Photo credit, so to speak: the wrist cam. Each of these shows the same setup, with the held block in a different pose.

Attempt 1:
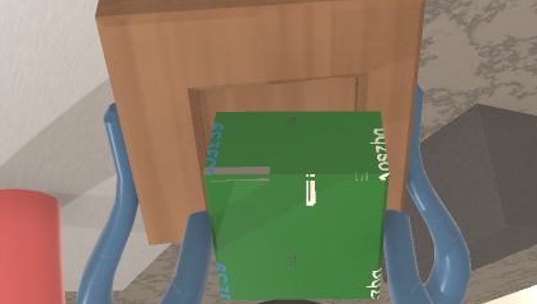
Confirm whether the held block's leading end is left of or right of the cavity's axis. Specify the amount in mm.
2.9 mm right
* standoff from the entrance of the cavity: 14.4 mm

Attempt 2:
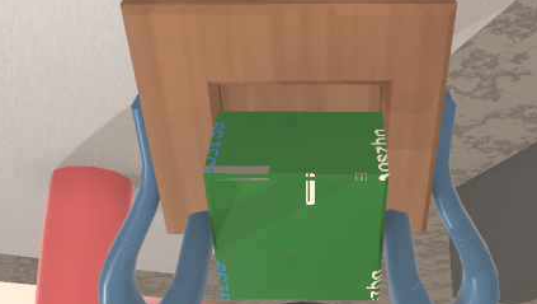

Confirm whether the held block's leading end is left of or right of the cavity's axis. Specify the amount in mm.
0.1 mm right
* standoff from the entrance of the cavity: 11.5 mm

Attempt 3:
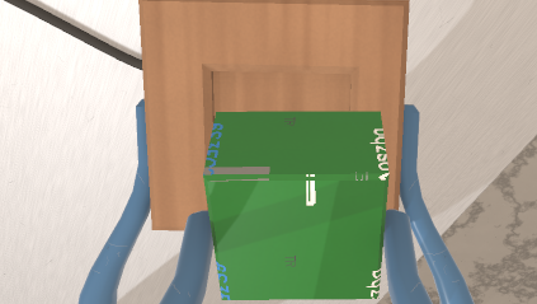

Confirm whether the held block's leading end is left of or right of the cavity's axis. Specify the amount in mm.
7.1 mm right

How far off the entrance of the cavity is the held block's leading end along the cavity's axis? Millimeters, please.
Can't tell exactly from nearly end-on: about 25 to 44 mm. A look from the side would settle it.

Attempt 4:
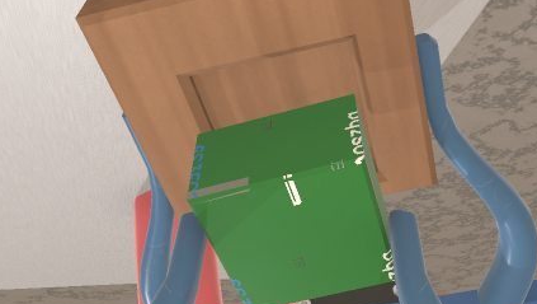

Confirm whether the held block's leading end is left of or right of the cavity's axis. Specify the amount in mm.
2.5 mm right
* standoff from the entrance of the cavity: 14.1 mm

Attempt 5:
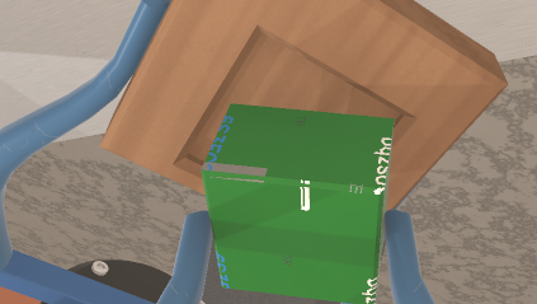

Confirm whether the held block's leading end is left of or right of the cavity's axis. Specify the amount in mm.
4.8 mm right
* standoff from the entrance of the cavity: 7.8 mm
